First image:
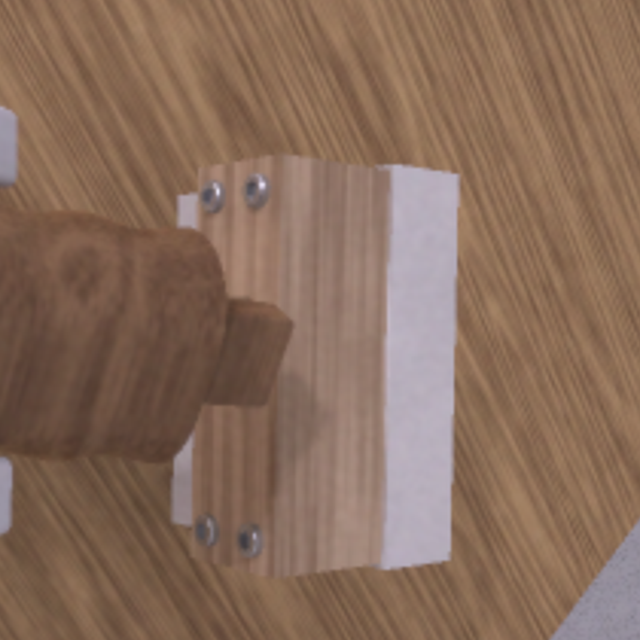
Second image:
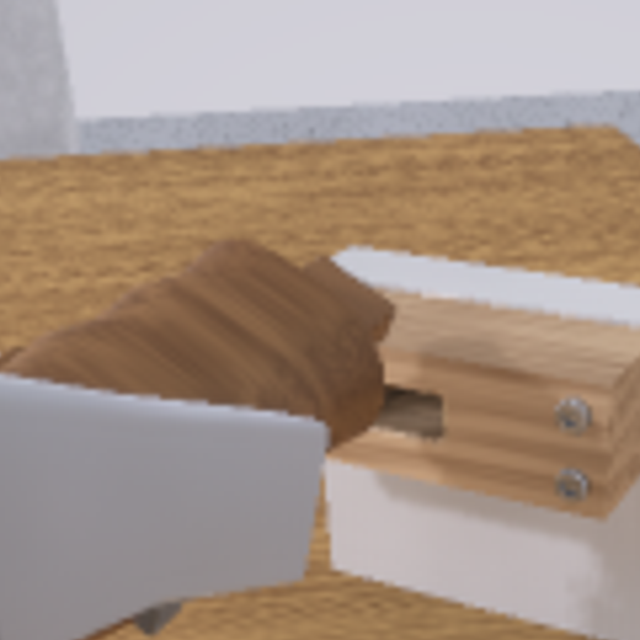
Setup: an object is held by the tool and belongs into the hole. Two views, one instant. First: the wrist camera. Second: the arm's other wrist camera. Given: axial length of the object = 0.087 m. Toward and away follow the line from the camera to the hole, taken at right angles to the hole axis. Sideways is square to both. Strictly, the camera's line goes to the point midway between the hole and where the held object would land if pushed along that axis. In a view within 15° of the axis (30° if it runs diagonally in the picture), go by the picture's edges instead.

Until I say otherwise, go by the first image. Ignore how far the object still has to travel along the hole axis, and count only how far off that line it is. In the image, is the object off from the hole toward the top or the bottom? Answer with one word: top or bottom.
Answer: bottom
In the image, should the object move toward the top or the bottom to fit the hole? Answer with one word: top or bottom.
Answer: top
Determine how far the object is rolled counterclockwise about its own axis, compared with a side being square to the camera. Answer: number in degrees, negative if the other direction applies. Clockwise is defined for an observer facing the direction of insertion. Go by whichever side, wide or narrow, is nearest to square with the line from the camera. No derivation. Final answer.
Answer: -24
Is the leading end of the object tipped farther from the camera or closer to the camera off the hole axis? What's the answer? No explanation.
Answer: Closer
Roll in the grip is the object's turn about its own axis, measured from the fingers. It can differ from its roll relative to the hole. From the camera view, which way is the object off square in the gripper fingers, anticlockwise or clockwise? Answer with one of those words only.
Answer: clockwise
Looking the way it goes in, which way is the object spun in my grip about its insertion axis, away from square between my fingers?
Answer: Clockwise
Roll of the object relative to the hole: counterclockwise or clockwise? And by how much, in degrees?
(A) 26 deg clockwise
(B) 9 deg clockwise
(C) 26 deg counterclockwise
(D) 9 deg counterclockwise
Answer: A
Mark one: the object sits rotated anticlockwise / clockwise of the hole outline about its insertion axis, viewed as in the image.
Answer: clockwise
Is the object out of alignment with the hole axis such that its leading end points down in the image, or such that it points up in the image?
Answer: Down
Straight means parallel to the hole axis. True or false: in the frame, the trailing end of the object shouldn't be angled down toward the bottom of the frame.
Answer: False
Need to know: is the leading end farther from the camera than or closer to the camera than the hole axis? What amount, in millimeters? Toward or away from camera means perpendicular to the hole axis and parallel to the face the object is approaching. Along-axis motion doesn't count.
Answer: 23.9 mm closer
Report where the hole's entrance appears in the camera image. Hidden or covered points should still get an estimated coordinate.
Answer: (236, 349)
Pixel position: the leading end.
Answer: (270, 355)
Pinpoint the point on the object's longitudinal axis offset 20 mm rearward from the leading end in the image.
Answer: (149, 344)
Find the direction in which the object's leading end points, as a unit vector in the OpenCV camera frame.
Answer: [0.81, 0.07, 0.58]
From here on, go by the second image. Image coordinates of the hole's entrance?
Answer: (398, 411)
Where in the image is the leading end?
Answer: (354, 296)
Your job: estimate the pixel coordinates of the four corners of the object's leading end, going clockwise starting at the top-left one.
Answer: (323, 255), (397, 306), (385, 337), (313, 286)
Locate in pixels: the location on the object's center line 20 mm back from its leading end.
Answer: (271, 351)
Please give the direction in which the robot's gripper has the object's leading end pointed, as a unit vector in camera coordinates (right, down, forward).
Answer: [0.49, -0.50, 0.72]
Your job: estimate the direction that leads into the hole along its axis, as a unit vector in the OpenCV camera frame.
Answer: [0.44, -0.45, 0.78]
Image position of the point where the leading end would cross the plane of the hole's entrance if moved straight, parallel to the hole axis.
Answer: (394, 271)
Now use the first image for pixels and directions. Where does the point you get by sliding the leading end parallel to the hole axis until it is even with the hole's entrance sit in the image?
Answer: (331, 356)
